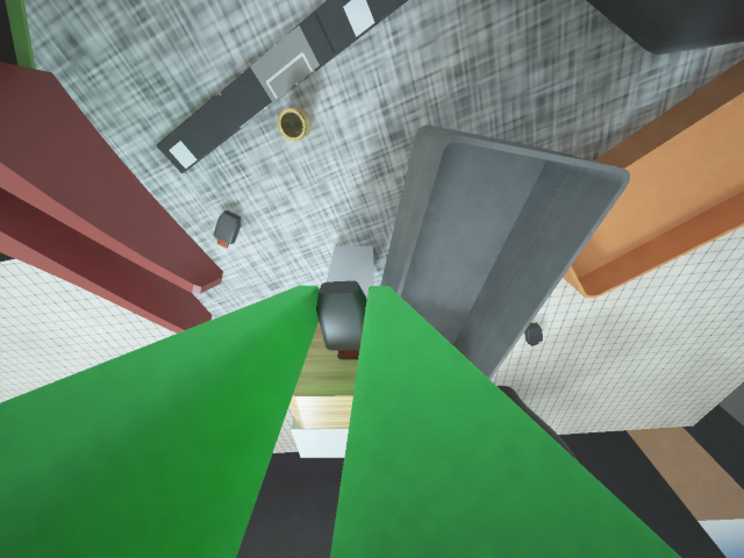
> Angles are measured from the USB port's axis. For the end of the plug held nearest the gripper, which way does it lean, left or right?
left
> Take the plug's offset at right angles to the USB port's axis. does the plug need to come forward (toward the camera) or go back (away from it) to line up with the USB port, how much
back, 2 mm
